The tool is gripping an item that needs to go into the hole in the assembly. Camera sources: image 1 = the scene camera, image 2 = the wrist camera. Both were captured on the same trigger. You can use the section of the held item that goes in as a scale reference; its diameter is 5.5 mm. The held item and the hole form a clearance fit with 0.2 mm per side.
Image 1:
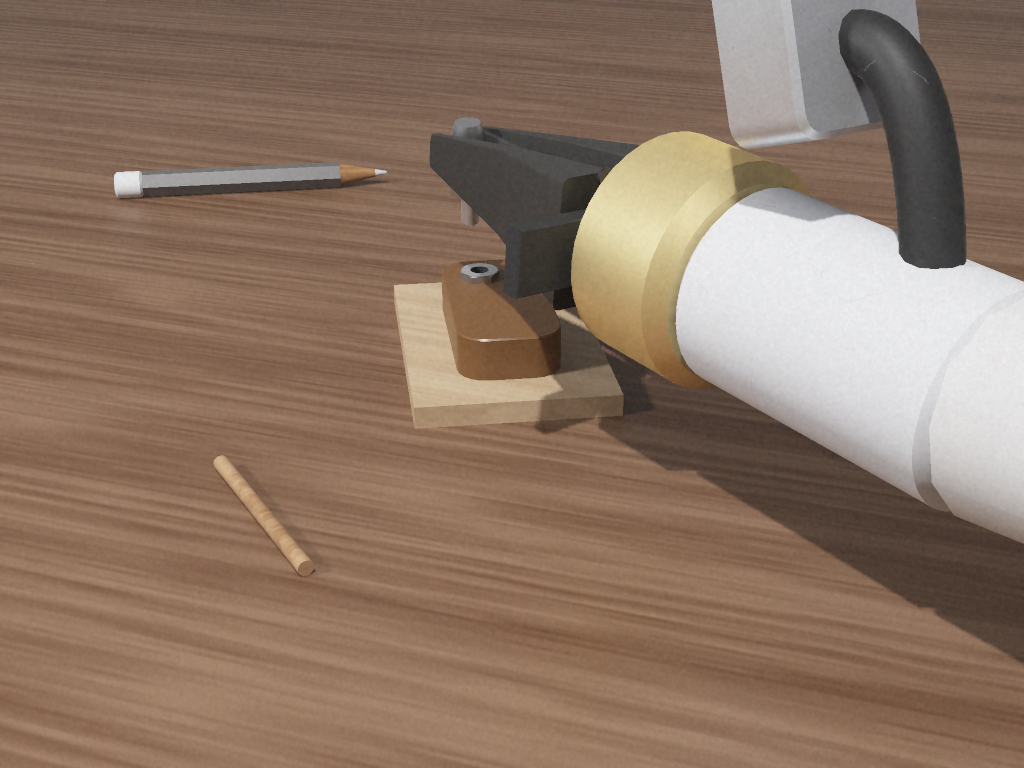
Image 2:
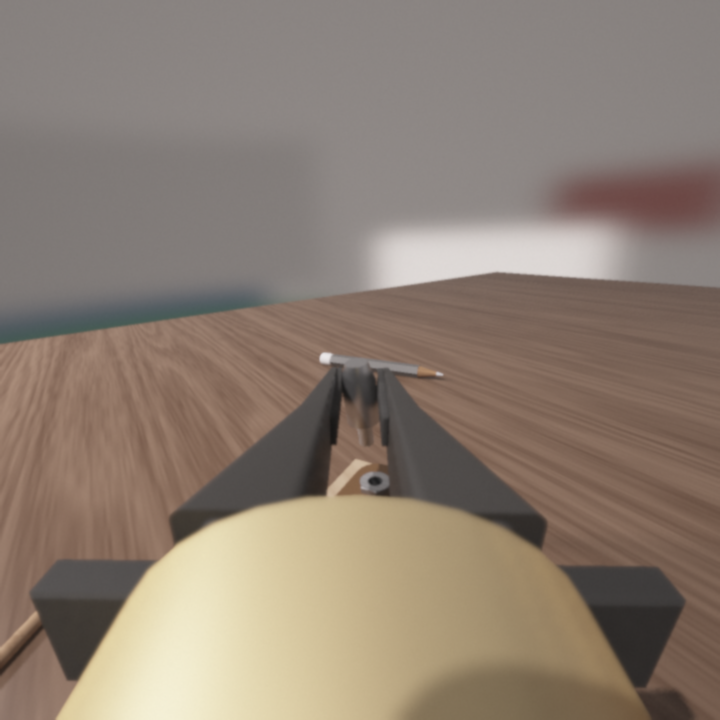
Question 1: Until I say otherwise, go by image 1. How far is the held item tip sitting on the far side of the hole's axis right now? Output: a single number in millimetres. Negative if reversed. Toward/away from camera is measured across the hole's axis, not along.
-0.5
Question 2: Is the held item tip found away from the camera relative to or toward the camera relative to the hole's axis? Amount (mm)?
0.5 mm toward
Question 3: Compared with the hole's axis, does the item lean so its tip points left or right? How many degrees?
1 degree right
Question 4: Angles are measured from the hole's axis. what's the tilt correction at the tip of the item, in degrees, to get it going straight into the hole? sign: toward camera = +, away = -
+7°
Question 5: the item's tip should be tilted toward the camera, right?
yes
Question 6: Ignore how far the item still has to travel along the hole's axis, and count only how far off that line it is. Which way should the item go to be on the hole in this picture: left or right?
right
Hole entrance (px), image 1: (479, 269)
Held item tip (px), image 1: (470, 223)
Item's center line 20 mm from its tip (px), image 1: (468, 164)
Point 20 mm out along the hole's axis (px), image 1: (478, 210)
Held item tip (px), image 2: (367, 443)
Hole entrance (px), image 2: (375, 481)
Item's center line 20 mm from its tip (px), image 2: (360, 398)
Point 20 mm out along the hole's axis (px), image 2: (373, 435)
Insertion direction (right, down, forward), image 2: [0.04, 0.94, 0.33]
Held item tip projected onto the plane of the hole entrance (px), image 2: (368, 479)
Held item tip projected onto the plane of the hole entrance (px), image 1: (470, 270)
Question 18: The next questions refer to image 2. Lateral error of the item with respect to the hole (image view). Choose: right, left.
Left
